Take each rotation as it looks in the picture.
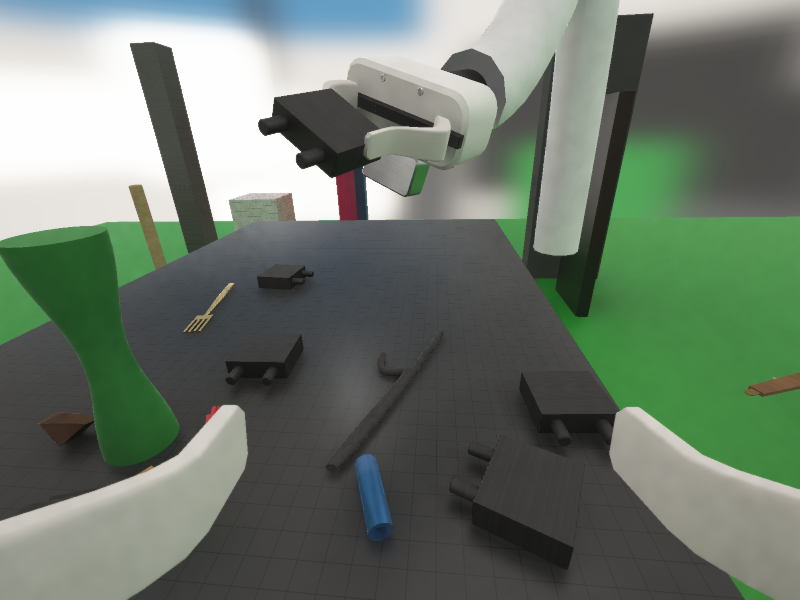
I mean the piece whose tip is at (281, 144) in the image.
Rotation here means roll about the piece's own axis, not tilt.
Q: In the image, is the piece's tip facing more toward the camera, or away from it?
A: toward
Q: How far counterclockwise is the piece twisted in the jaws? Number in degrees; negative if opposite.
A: -17
